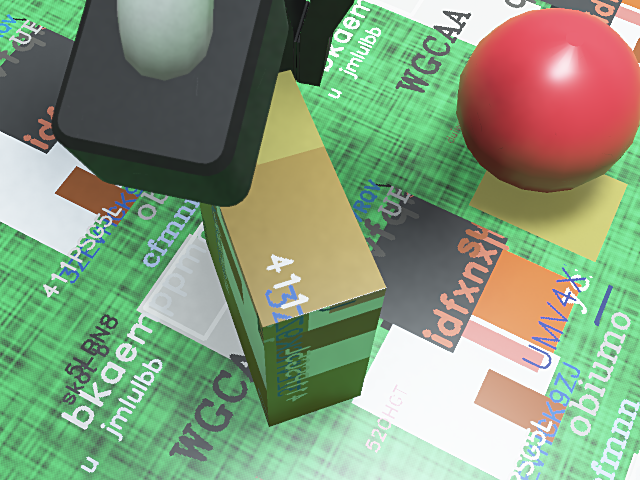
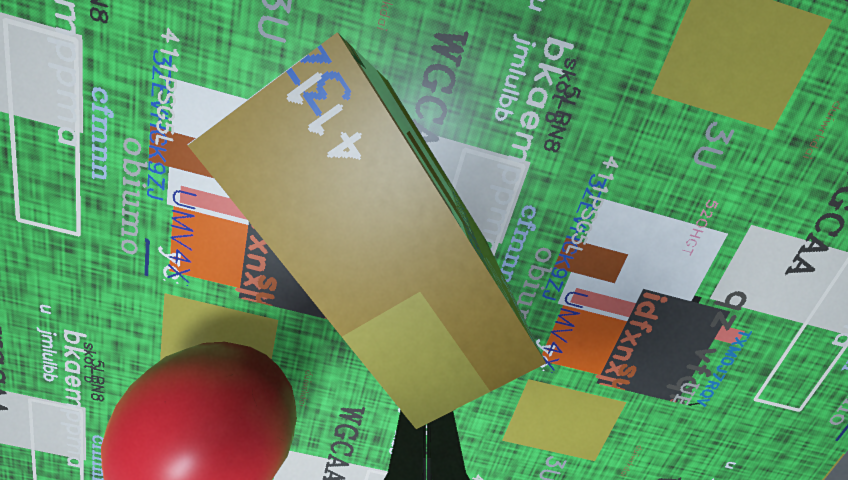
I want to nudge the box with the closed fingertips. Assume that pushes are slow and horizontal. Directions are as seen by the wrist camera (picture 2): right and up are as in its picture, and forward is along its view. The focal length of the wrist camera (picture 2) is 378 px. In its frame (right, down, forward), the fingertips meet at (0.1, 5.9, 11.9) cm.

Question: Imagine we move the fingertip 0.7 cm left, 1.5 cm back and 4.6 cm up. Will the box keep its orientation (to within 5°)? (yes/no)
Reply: yes

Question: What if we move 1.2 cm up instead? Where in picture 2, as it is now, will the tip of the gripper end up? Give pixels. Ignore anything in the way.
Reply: (426, 389)

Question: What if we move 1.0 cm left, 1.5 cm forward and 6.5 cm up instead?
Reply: (398, 223)
